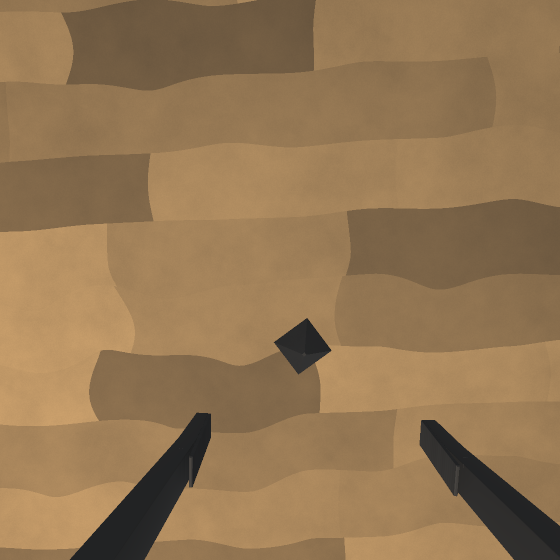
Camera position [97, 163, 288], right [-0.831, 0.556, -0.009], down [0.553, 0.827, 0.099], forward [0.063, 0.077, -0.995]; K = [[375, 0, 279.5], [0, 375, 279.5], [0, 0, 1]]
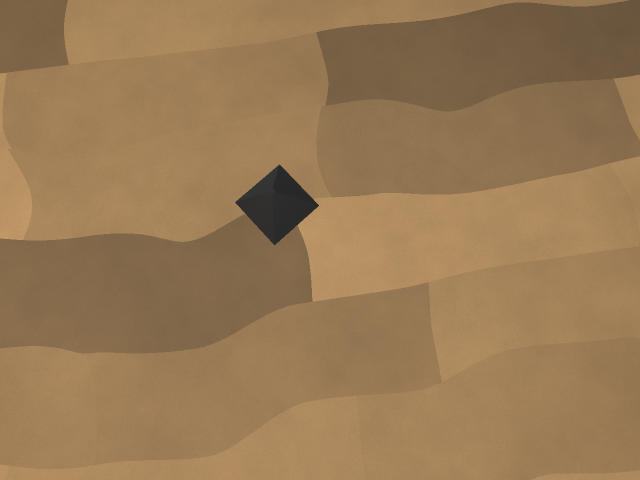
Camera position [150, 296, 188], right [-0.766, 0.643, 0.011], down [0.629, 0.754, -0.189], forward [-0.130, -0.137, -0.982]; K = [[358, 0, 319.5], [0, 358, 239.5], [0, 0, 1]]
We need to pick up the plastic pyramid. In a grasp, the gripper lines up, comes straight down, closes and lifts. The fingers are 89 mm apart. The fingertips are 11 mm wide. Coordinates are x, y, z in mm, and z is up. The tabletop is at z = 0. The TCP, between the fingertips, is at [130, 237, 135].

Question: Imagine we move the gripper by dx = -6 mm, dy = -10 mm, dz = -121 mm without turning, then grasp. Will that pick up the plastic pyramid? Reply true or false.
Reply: false

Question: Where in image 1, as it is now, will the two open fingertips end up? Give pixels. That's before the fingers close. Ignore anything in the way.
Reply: [241, 331] and [360, 334]

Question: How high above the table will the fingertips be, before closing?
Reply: 14 mm

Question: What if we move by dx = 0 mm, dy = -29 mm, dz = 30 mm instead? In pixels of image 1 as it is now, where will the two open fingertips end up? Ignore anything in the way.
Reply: [146, 400] and [407, 408]

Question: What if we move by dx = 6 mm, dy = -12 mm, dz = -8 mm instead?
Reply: [189, 402] and [388, 409]

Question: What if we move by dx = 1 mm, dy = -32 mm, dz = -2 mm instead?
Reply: [167, 365] and [376, 372]

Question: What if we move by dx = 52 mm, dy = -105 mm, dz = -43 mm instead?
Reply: [32, 280] and [201, 285]
